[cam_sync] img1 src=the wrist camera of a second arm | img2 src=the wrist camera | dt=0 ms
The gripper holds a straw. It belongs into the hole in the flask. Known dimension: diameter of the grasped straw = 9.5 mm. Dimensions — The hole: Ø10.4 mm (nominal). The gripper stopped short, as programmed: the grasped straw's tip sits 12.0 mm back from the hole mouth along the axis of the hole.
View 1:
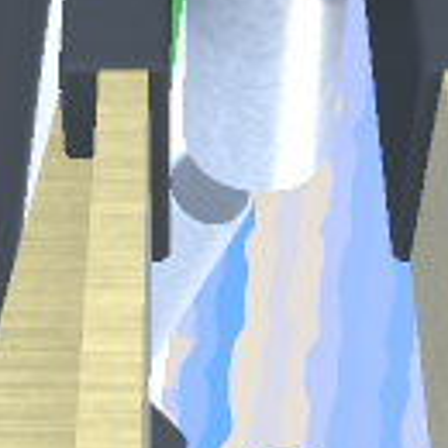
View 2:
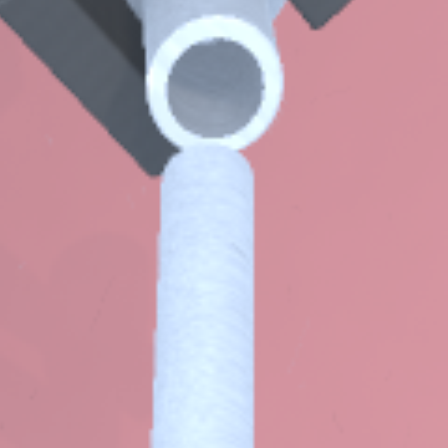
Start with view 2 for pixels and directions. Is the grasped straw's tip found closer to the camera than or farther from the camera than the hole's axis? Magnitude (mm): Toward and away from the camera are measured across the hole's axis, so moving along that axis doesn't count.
4.9 mm farther
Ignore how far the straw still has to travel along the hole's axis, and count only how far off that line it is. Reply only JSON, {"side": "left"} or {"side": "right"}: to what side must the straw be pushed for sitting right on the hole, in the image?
{"side": "right"}
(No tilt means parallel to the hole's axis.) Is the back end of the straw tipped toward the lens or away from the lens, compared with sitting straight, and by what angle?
Away from the lens, 17°
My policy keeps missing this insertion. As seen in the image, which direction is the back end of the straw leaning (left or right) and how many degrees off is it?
Left, 5 degrees
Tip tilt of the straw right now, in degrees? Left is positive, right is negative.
-5°
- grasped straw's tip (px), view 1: (210, 186)
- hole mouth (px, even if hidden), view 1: (257, 134)
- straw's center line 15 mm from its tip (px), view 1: (174, 247)
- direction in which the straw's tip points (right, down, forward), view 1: [0.24, -0.59, -0.77]
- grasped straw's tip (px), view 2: (207, 182)
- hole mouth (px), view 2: (215, 89)
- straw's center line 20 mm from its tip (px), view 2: (205, 321)
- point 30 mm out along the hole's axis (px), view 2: (230, 204)
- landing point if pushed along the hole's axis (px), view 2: (202, 138)
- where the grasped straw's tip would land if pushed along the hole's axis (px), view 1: (212, 109)
